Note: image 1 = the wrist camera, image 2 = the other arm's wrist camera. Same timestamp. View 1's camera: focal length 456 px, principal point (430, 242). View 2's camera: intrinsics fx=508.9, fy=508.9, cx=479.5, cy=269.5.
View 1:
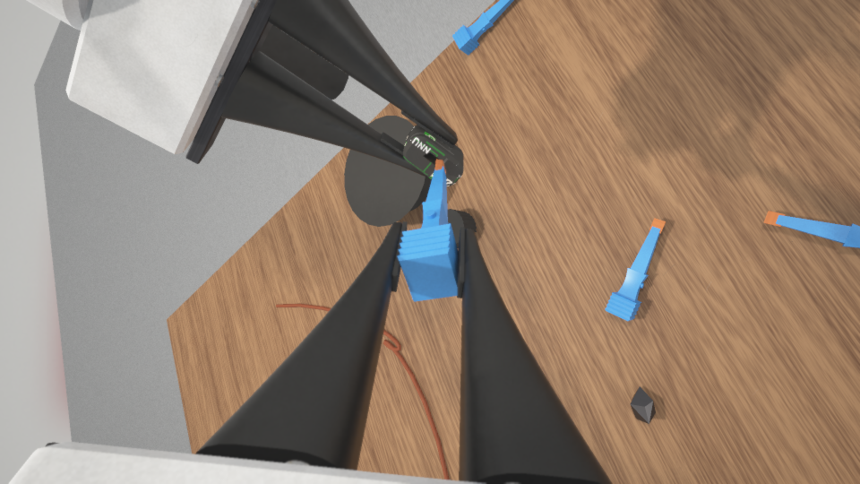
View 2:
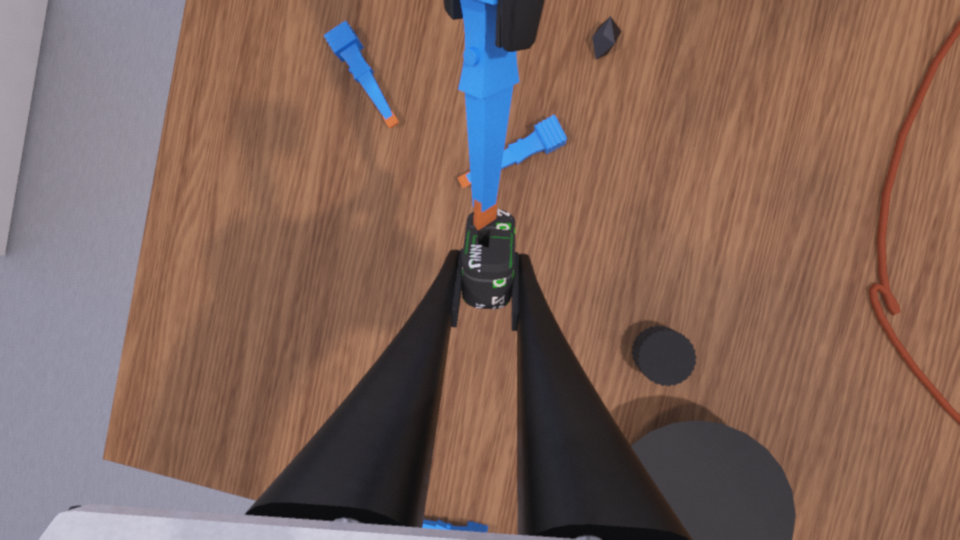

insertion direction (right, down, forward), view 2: [-0.03, 0.74, 0.68]
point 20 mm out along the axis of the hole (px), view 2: (486, 177)
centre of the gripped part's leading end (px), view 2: (483, 222)
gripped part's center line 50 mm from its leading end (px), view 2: (491, 43)
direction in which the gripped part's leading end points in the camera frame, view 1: [0.07, -0.59, 0.80]

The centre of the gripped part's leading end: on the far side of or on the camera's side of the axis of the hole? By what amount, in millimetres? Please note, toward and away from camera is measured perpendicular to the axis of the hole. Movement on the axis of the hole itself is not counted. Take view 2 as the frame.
far side, 4.6 mm

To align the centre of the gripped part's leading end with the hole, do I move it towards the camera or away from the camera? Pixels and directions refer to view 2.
towards
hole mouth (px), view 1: (432, 159)
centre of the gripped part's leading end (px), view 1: (441, 166)
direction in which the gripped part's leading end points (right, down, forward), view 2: [-0.03, 0.74, 0.68]

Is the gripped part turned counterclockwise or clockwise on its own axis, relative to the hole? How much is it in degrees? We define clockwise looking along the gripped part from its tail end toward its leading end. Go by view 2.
clockwise, 38.9°
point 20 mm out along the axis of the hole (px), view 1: (429, 180)
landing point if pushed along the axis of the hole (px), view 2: (483, 227)
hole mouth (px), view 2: (483, 237)
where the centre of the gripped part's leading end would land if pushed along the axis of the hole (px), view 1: (441, 164)

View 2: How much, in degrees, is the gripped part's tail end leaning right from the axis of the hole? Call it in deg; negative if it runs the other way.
0.0
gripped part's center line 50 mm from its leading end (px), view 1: (434, 230)
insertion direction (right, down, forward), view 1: [0.07, -0.59, 0.80]
